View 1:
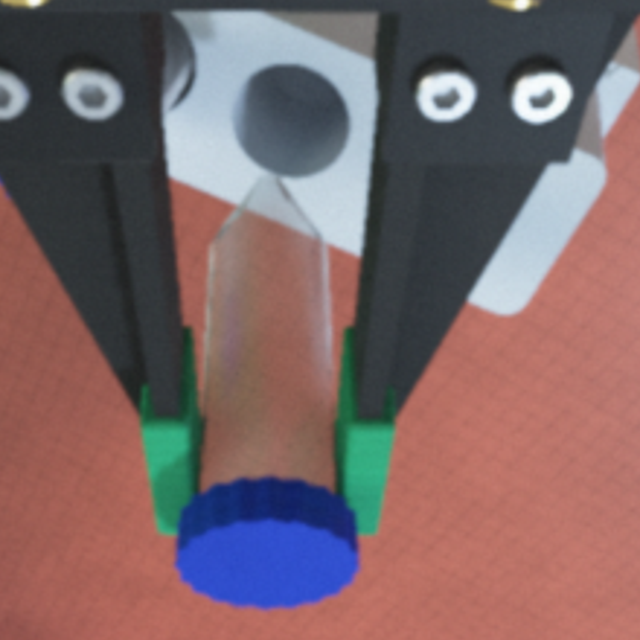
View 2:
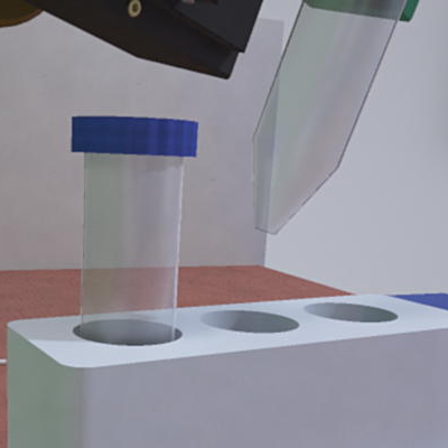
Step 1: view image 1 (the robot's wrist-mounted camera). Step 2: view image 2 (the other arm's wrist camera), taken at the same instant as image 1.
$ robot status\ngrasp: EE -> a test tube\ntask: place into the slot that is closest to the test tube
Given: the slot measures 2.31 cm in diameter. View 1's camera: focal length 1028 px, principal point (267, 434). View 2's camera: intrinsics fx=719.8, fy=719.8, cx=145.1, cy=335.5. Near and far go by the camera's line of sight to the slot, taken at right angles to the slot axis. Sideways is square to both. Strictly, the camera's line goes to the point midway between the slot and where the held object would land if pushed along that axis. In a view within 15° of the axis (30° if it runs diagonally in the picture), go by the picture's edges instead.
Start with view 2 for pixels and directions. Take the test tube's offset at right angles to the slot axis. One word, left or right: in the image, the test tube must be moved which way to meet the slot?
left
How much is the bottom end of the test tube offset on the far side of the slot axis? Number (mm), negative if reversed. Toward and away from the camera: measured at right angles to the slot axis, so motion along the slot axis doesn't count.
-1.2
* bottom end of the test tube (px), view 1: (269, 185)
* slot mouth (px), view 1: (290, 123)
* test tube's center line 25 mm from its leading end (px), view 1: (268, 287)
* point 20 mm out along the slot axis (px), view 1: (269, 171)
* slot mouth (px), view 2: (248, 320)
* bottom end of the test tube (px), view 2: (264, 231)
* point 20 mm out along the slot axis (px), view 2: (255, 233)
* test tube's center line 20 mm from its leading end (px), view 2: (298, 142)
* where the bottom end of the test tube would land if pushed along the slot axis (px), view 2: (257, 322)
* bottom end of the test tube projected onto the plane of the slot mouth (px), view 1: (290, 134)
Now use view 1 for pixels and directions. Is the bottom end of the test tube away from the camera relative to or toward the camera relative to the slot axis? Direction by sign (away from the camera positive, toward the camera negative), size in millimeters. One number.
+2.1
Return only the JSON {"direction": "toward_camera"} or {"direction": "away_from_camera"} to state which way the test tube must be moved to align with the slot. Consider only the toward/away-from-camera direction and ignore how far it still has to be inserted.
{"direction": "toward_camera"}
